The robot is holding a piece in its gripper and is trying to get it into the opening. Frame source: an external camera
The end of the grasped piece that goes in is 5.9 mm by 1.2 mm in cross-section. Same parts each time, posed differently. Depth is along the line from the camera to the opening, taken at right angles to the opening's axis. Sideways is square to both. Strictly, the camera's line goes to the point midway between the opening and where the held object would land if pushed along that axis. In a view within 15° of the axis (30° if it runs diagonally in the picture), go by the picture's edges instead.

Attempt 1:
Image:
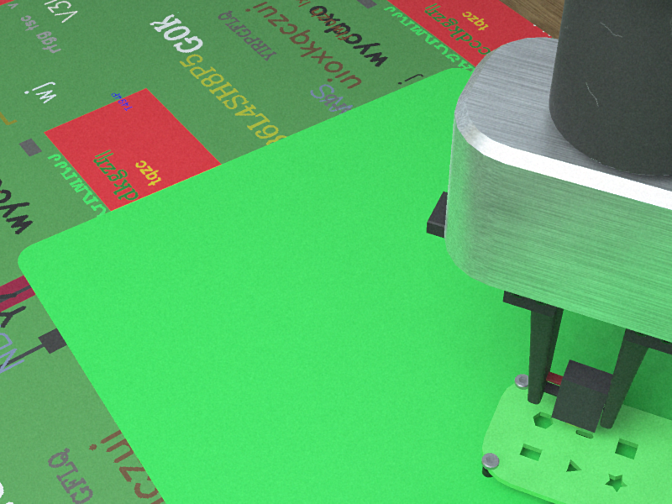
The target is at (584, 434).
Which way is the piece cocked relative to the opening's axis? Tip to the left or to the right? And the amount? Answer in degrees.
left, 2°

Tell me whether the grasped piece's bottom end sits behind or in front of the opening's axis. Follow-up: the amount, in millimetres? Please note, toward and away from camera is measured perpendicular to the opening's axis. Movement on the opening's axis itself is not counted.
behind, 1.2 mm

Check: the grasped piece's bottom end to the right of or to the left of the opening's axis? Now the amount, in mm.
left, 4.8 mm
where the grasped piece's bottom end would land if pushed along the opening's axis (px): (572, 428)

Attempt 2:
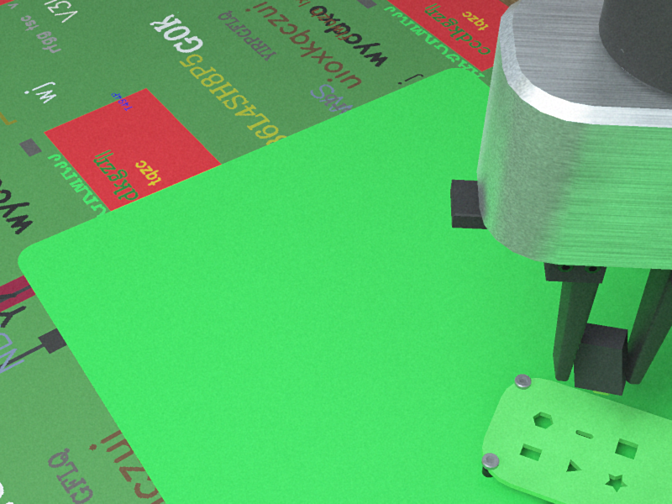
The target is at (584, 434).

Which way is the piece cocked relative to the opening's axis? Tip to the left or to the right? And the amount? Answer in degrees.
right, 10°

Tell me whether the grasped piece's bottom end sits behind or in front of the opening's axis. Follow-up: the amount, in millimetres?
in front, 0.1 mm

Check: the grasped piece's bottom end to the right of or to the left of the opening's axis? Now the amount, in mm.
right, 1.9 mm
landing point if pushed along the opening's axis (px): (589, 436)

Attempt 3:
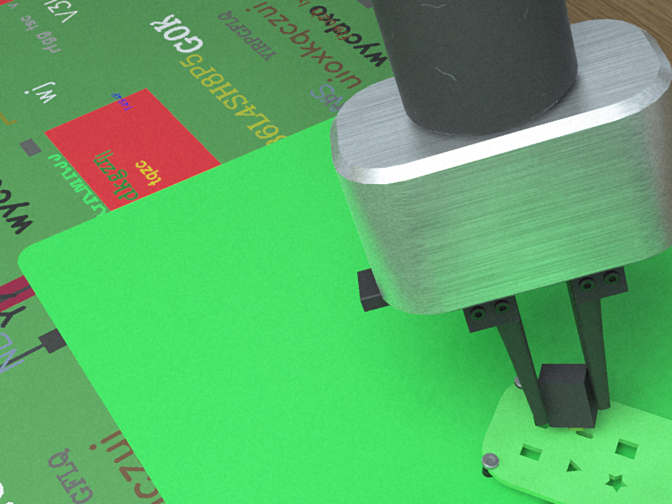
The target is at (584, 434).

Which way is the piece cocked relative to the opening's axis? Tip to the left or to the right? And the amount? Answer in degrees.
right, 19°

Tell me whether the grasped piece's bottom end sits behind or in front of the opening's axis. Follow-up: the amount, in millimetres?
behind, 0.3 mm

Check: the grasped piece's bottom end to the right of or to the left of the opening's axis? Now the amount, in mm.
left, 3.2 mm
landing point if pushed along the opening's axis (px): (576, 431)

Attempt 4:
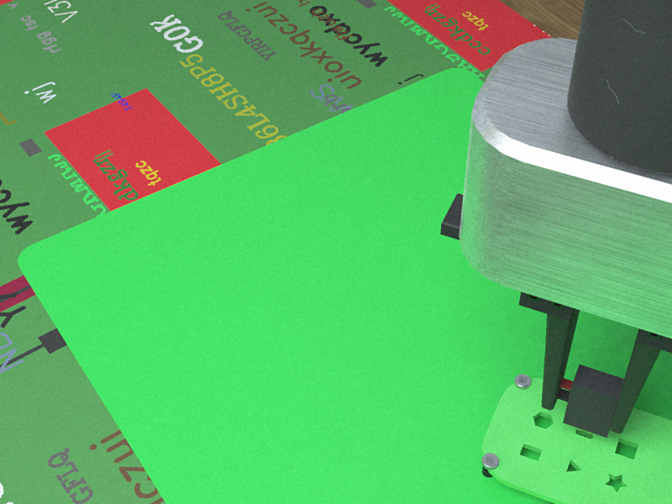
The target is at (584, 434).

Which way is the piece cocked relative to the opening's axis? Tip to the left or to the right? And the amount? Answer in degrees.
0°

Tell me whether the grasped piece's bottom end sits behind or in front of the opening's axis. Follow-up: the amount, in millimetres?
0.0 mm

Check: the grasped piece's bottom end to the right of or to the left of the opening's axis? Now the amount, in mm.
0.0 mm
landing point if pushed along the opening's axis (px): (584, 434)

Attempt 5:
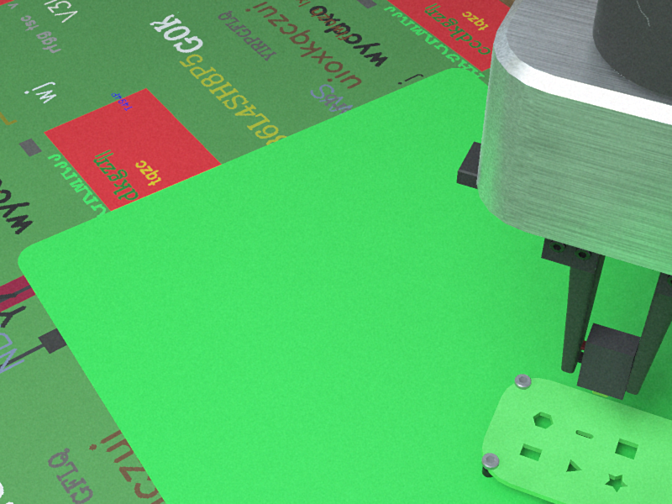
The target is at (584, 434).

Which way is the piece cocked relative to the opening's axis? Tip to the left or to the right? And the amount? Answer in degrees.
right, 1°

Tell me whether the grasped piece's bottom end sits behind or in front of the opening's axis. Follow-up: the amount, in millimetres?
behind, 2.6 mm

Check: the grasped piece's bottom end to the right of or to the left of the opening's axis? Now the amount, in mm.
right, 1.6 mm
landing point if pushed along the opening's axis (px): (590, 430)

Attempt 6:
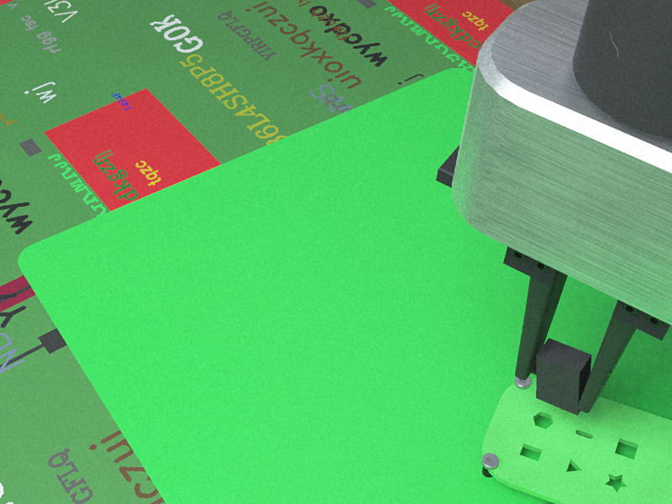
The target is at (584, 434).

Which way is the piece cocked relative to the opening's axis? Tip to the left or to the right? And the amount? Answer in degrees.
right, 7°

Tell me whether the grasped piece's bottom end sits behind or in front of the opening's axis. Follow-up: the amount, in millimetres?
behind, 1.1 mm

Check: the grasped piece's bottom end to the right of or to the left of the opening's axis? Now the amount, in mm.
left, 10.1 mm
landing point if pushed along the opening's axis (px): (558, 424)

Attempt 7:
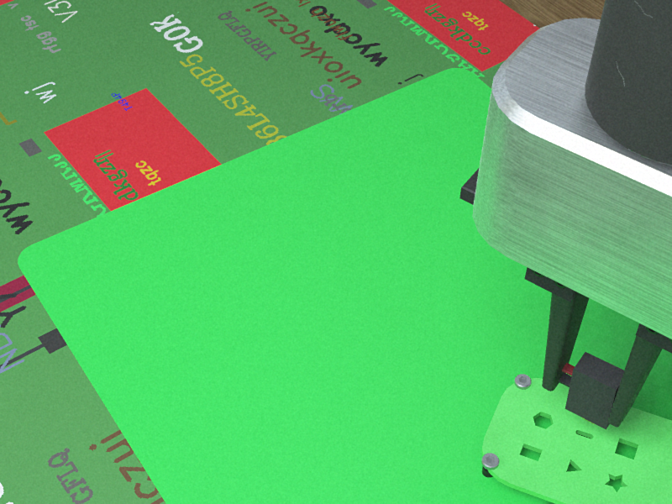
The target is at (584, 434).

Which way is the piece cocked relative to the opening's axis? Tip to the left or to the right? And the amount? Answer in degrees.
right, 1°

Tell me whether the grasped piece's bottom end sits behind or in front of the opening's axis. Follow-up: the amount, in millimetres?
behind, 3.3 mm

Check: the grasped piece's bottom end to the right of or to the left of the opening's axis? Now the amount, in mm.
right, 0.2 mm
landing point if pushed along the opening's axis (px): (586, 427)

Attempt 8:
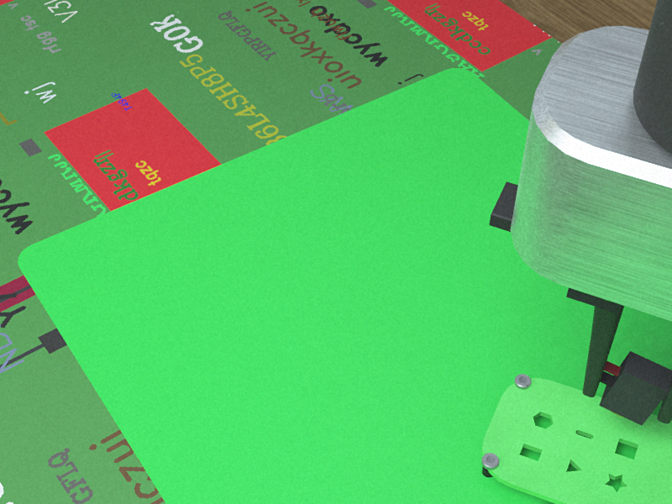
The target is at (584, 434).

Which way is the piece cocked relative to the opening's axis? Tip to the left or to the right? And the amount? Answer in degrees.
left, 12°

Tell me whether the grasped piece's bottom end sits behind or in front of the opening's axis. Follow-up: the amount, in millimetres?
behind, 4.1 mm

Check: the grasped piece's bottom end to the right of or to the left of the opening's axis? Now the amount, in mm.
right, 9.3 mm
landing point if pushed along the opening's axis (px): (611, 433)
